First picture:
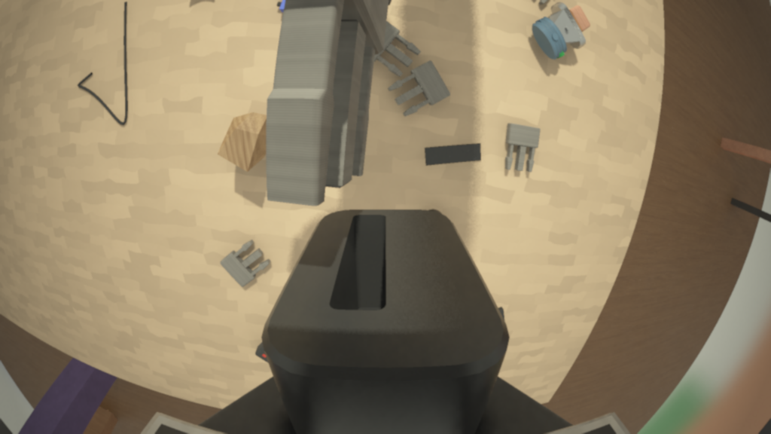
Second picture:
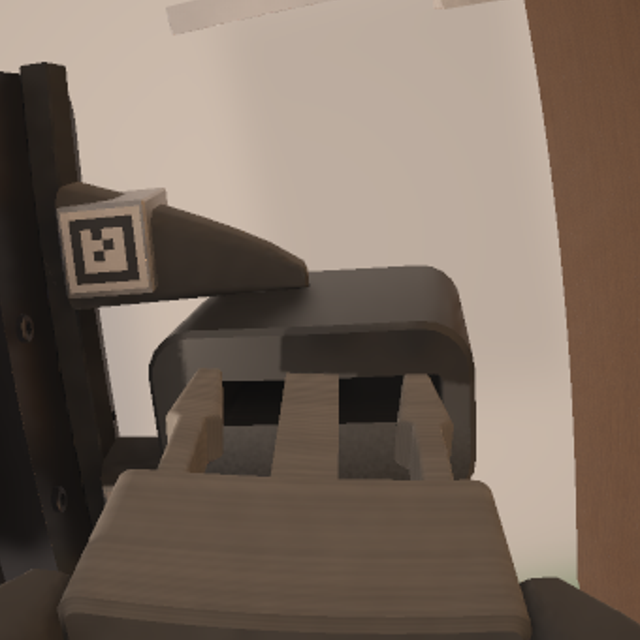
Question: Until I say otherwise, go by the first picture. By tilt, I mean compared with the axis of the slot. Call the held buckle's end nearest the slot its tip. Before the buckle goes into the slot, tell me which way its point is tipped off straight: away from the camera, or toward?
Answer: Toward
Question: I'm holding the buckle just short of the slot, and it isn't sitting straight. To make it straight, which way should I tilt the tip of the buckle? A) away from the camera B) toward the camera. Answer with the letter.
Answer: A
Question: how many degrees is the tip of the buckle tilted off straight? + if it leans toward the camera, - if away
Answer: +4°
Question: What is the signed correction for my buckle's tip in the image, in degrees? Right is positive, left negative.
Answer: 6°
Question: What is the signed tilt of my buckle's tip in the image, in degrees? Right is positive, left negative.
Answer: -6°
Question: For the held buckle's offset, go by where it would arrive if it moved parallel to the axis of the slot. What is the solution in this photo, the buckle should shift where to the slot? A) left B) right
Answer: B
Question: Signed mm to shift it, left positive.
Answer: -6 mm
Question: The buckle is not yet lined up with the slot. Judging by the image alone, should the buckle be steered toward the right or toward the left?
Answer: Toward the right
